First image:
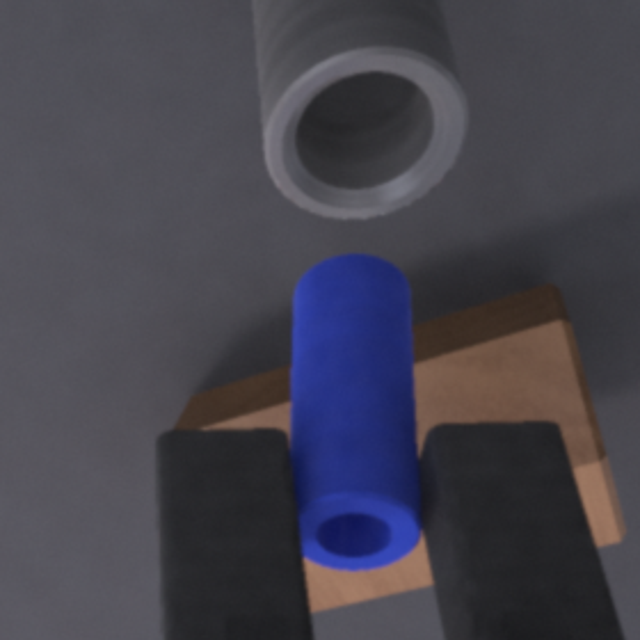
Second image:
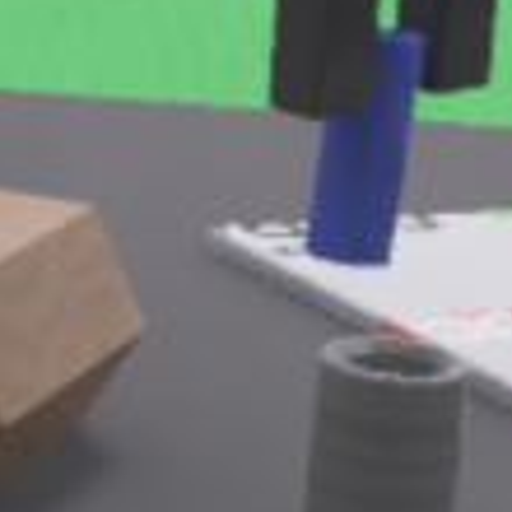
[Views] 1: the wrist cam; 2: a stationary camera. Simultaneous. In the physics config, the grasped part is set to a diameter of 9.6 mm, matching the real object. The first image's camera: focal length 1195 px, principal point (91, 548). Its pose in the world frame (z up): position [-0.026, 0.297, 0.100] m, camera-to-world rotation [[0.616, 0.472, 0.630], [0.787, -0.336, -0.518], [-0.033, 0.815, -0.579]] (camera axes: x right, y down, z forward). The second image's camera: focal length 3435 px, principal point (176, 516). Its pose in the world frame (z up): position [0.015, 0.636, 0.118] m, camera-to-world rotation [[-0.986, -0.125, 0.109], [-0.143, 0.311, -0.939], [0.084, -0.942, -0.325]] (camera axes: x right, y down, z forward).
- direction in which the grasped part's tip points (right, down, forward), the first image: [0.12, -0.81, 0.57]
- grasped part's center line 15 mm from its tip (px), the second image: (367, 123)
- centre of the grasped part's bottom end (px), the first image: (351, 297)

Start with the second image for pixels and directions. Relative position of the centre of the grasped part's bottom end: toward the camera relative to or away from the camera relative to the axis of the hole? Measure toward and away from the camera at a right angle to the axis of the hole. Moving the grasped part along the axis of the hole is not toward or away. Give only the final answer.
away

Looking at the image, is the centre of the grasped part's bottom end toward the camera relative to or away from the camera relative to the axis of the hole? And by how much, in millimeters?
6 mm away

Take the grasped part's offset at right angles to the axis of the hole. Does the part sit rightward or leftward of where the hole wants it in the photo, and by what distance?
Leftward, 6 mm

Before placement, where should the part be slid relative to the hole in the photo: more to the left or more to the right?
It should be slid more to the right.
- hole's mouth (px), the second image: (395, 357)

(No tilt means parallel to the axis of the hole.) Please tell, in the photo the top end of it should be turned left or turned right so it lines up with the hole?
left

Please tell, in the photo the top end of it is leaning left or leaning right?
right
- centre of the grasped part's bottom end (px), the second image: (346, 257)
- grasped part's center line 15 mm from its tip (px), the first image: (352, 431)
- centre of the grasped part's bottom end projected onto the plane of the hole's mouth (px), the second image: (338, 336)
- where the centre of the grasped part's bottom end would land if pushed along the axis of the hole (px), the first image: (342, 228)
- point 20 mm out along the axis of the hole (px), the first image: (392, 309)

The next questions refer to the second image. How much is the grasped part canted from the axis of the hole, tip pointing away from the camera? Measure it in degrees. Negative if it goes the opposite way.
-3.8

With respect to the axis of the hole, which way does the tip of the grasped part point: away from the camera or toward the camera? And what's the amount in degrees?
3.8 degrees toward
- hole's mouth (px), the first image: (365, 141)
